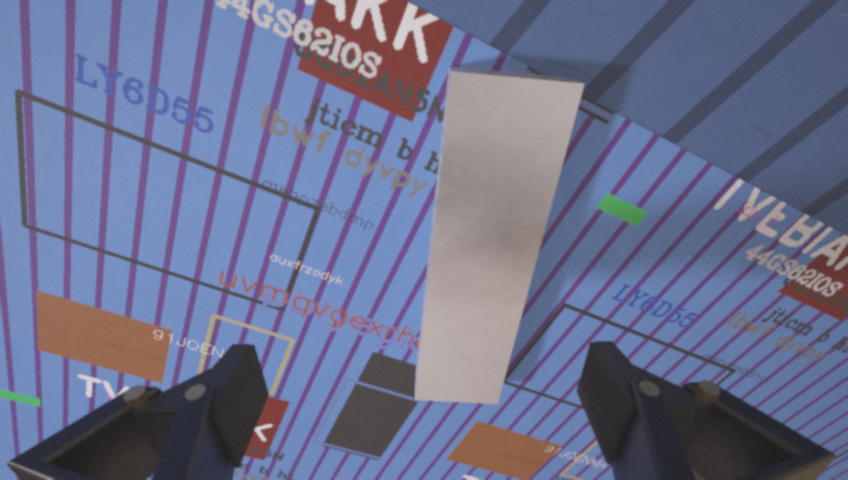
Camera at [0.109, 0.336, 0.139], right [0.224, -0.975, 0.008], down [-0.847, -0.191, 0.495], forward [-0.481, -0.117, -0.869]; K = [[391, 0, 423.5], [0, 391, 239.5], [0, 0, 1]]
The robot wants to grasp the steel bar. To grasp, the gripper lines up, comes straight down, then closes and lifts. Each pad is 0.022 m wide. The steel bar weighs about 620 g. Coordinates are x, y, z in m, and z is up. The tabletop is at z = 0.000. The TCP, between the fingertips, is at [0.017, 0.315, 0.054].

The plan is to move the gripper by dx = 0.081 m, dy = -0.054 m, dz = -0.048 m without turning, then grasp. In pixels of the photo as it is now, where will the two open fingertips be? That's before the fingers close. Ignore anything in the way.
[485, 113] and [783, 111]

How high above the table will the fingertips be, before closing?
0.006 m

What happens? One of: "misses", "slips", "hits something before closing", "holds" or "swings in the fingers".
hits something before closing
